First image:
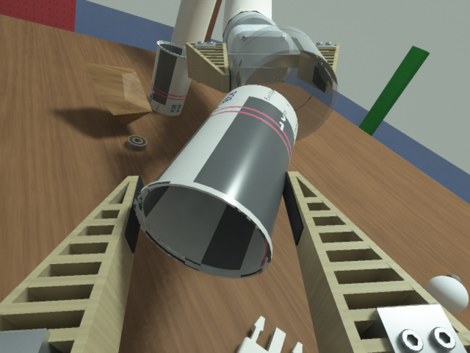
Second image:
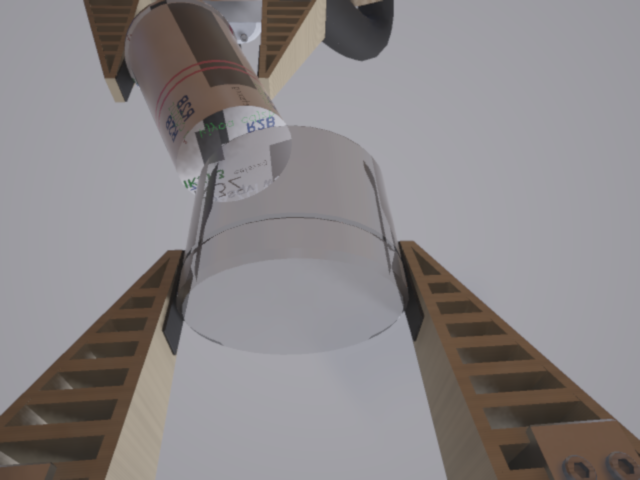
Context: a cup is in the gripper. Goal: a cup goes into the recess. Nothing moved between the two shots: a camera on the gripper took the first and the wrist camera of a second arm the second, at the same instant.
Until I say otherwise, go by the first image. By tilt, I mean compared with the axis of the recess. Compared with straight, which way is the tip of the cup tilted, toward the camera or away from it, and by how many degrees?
Away from the camera, 8°
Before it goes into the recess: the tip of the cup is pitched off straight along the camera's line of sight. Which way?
Away from the lens
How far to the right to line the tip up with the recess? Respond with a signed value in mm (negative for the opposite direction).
20
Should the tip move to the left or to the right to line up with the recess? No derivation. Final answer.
right
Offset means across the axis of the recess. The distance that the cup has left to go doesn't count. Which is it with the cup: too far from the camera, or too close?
Too close to the camera, 8 mm.
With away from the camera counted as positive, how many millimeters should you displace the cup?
8 mm
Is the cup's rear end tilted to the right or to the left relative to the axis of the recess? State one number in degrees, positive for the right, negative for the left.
-21
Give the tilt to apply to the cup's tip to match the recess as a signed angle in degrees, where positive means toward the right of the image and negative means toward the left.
-21°
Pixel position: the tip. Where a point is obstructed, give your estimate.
(256, 123)
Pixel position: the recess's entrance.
(285, 103)
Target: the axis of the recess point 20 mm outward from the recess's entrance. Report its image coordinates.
(292, 121)
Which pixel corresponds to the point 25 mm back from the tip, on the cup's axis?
(243, 150)
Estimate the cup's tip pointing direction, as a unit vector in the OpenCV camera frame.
[0.32, -0.66, 0.68]
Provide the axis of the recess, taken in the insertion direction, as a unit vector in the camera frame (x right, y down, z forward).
[-0.07, -0.70, 0.71]
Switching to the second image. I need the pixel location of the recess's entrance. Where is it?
(293, 200)
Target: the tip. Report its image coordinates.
(237, 158)
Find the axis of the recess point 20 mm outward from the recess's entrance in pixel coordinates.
(292, 161)
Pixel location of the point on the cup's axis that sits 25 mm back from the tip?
(218, 121)
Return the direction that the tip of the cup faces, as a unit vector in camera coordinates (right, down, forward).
[0.44, 0.74, -0.51]
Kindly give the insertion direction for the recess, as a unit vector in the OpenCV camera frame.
[0.06, 0.81, -0.58]
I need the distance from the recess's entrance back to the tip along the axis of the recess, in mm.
23
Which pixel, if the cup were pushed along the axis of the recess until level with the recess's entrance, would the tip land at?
(233, 203)
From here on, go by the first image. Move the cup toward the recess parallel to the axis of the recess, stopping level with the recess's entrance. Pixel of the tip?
(252, 102)
